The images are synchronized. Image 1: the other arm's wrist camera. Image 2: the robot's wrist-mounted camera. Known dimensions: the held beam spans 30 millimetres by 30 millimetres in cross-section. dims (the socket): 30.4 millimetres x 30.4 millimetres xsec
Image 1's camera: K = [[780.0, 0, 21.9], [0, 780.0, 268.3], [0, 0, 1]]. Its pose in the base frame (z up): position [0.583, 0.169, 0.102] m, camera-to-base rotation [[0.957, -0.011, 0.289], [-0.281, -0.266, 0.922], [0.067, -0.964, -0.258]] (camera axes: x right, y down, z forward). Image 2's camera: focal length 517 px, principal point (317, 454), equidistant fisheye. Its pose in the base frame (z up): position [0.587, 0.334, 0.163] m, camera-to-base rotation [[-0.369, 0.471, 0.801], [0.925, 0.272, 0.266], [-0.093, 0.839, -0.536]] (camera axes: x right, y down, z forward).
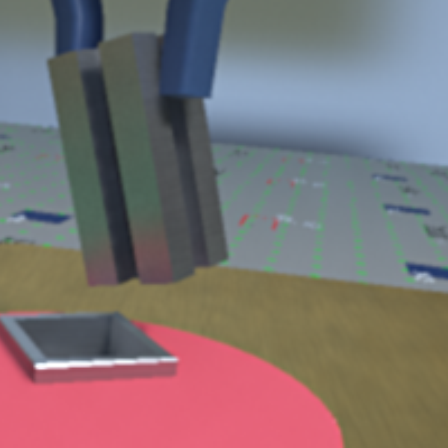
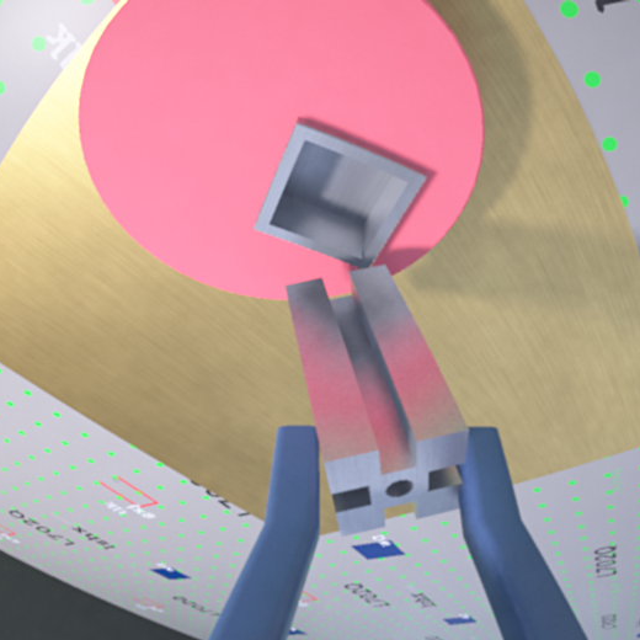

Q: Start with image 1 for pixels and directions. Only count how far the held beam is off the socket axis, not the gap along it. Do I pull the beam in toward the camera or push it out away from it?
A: Pull it in toward the camera, 26.0 mm.
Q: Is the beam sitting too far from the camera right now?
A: Yes
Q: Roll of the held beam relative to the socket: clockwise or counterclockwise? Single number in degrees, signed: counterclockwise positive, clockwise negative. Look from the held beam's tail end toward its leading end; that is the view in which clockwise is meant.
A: 30.4
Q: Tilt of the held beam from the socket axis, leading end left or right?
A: right
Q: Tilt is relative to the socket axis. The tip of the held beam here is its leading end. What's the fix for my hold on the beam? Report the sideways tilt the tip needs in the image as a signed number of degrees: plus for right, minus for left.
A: -15.6°
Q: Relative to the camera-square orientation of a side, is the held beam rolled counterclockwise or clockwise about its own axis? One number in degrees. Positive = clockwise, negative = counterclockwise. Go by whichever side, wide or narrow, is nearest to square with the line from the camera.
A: 35.4
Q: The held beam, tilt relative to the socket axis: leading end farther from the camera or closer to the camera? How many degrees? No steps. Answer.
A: closer, 4.7°
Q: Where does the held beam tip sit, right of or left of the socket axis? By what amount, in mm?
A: right, 19.5 mm
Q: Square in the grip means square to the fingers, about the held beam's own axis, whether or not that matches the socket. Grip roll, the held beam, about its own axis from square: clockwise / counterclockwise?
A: counterclockwise
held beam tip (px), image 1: (158, 272)
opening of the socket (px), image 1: (82, 335)
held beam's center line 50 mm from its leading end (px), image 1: (129, 103)
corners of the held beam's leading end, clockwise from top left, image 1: (88, 286), (145, 263), (229, 258), (173, 283)
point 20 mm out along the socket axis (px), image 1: (88, 264)
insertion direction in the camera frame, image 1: [-0.07, 0.96, 0.26]
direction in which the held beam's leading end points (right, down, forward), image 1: [0.19, 0.97, 0.14]
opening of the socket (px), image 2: (335, 202)
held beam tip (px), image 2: (341, 315)
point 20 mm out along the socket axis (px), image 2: (330, 240)
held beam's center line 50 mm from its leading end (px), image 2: (381, 433)
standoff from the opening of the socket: 13.1 mm
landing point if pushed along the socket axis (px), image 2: (344, 288)
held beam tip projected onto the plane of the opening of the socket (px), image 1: (153, 314)
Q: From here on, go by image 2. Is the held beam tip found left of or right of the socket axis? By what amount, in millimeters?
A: right, 5.4 mm
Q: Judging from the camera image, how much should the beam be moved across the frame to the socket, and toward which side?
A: 5.4 mm toward the left
